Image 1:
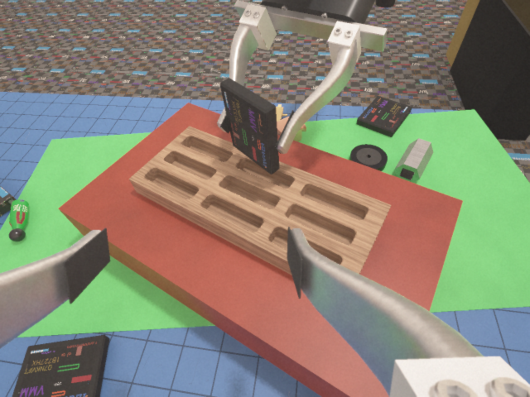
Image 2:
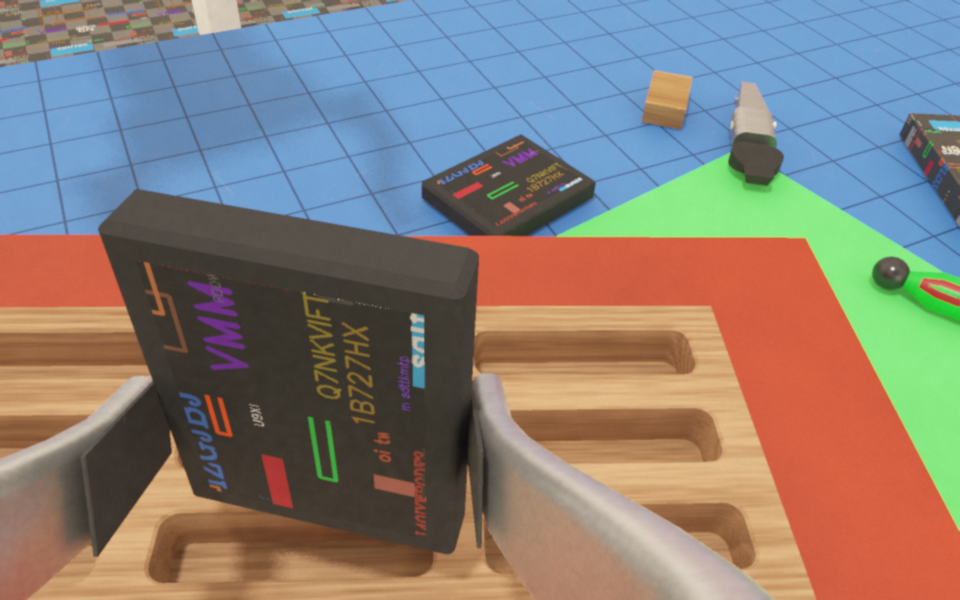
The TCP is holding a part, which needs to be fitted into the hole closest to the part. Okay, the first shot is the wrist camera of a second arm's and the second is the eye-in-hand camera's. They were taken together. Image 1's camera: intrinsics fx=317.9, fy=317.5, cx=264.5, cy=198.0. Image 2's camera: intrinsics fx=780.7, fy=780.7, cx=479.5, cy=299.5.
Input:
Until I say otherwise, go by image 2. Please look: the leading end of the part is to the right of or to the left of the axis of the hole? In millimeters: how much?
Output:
7.6 mm right
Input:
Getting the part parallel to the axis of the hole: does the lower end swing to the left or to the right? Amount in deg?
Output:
1° right
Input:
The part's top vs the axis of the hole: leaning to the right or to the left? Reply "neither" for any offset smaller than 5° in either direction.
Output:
neither
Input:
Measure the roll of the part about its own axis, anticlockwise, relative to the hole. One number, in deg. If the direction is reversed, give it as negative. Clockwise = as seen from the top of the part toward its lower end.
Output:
-16
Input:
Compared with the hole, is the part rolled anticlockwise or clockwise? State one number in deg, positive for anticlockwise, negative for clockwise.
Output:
-16
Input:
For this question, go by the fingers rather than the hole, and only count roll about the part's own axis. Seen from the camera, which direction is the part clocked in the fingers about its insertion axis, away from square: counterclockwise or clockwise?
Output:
clockwise
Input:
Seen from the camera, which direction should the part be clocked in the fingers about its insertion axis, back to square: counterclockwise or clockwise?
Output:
counterclockwise
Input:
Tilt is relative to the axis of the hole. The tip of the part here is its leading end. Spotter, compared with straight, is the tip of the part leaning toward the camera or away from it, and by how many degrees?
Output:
Toward the camera, 2°
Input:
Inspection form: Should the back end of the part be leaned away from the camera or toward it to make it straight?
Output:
The back end should be leaned 2° toward the camera.
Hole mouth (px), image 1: [264, 171]
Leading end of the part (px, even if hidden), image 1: [255, 157]
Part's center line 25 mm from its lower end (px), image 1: [252, 134]
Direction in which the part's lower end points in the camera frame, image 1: [0.08, 0.59, 0.80]
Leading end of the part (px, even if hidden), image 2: [329, 505]
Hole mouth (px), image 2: [294, 542]
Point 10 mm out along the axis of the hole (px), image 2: [288, 516]
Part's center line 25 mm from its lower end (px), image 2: [315, 418]
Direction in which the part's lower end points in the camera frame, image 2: [-0.04, 0.74, 0.68]
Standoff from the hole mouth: 13.7 mm
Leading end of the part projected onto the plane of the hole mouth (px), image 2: [335, 541]
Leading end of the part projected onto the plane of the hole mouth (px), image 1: [256, 168]
